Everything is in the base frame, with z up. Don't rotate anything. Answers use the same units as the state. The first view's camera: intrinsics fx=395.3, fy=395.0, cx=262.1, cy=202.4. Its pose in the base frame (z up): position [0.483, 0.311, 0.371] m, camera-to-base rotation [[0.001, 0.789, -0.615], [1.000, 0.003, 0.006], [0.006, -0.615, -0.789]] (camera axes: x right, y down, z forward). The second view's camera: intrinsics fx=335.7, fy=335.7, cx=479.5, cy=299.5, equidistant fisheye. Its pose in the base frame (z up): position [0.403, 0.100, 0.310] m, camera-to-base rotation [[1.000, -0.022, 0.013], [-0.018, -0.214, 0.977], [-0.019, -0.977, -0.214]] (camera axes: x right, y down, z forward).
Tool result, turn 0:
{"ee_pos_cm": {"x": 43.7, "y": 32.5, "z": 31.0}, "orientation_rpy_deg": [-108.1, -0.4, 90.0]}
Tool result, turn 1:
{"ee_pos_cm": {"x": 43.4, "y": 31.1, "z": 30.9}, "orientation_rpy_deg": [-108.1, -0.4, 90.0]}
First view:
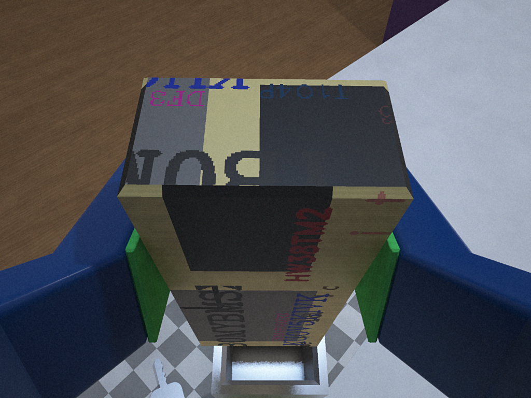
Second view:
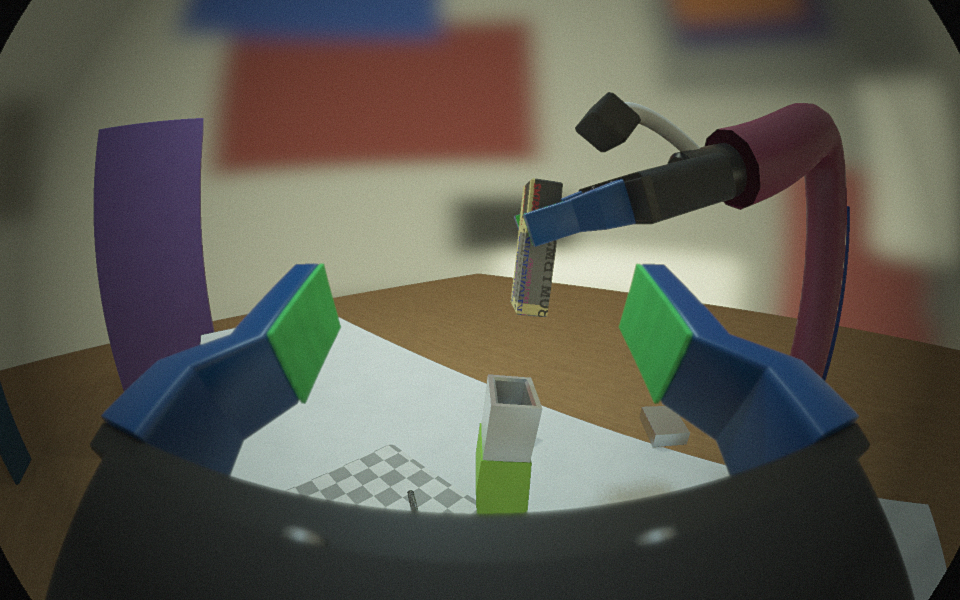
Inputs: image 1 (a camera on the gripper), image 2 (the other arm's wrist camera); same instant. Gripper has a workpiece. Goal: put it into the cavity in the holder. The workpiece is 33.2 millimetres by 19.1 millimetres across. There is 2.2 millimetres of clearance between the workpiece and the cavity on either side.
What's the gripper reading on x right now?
43.4 cm
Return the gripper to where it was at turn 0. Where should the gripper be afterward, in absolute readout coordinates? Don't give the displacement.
{"x": 43.7, "y": 32.5, "z": 31.0}
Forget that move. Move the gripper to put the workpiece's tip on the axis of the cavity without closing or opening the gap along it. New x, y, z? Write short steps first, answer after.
Now at {"x": 43.4, "y": 31.1, "z": 30.9}
Move by {"x": 0.0, "y": 0.4, "z": 0.0}
x: 43.4 + 0.0 = 43.4
y: 31.1 + 0.4 = 31.5
z: 30.9 + 0.0 = 30.9
So: {"x": 43.4, "y": 31.5, "z": 30.9}
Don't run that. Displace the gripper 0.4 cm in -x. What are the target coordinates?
{"x": 43.0, "y": 31.1, "z": 30.9}
